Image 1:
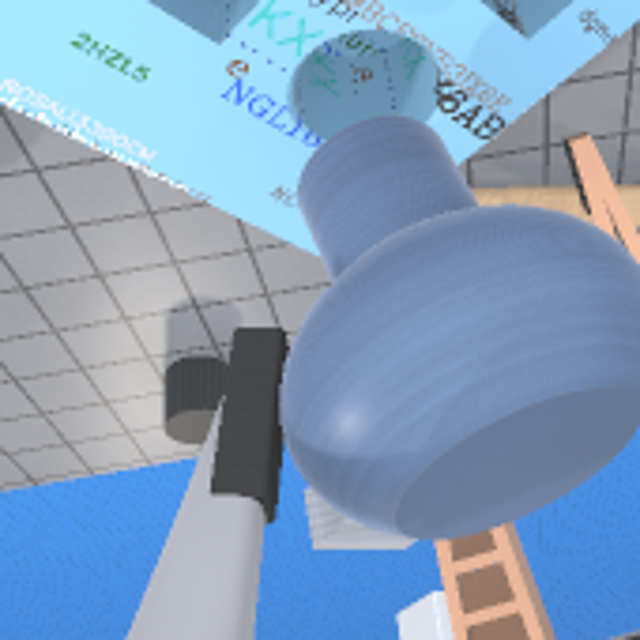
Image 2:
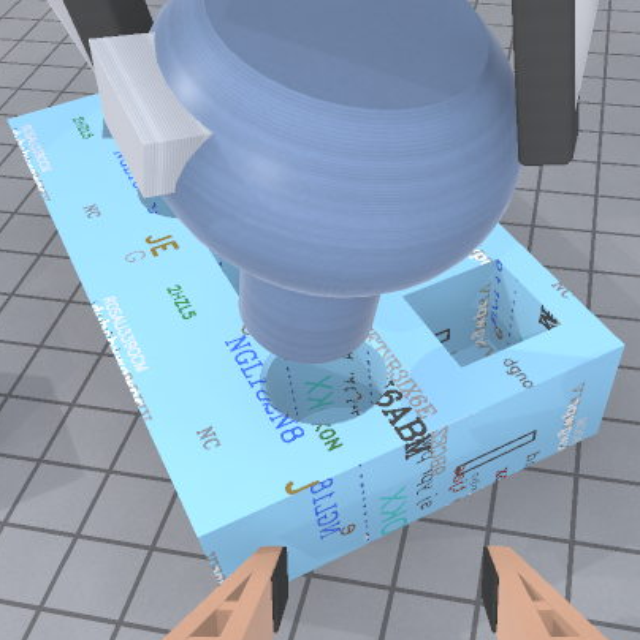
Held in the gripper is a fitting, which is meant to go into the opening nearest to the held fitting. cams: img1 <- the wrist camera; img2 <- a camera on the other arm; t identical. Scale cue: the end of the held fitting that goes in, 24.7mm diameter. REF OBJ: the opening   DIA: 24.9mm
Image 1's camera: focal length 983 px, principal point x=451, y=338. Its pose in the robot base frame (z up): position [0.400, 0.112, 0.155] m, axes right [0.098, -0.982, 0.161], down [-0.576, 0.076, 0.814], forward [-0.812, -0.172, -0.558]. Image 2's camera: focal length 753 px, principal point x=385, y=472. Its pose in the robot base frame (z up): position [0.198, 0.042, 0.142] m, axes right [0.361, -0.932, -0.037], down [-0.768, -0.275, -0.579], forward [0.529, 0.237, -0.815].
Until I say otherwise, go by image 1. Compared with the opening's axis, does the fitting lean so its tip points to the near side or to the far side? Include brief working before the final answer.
If it were straight, the fitting would be seen about 46° from end-on
It's seen about 50° from end-on
Its rear end leans 50 - 46 = 4° to the far side, so its tip points to the near side
Answer: near side
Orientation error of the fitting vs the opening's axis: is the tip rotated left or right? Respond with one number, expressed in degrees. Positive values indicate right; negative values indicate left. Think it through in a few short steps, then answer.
Tip at x=370, y=173
50 mm back along its center line: x=505, y=438
If it were straight, that would be at x=414, y=455
The difference has a component of 93.3 px right
At about 7.71 px/mm, that's 93.3 / 7.71 = 12.1 mm
Its rear end leans asin(12.1 / 50) = 14° that way, so its tip points left
Answer: -14
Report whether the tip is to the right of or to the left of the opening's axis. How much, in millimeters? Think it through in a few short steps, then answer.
Tip at x=370, y=173, opening at x=369, y=96
Gap along the axis ≈ 16.8 mm
Pushed straight in, it lands at x=358, y=101
Its miss has a component of 11.2 px left
Scale that way ≈ 6.05 px/mm
Offset = 11.2 / 6.05 = 1.9 mm
Answer: left, 1.9 mm
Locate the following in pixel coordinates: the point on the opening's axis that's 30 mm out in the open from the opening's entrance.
x=392, y=233
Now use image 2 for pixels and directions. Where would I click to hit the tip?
x=306, y=312
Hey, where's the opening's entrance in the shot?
x=326, y=373
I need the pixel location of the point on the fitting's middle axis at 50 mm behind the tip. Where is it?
x=345, y=53
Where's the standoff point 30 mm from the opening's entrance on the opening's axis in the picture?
x=308, y=253
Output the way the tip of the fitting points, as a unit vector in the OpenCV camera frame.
[-0.19, 0.48, 0.85]
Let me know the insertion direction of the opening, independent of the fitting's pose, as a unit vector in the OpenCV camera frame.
[0.04, 0.58, 0.81]
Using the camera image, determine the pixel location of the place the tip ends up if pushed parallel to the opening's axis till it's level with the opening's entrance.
x=316, y=374
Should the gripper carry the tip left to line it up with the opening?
no
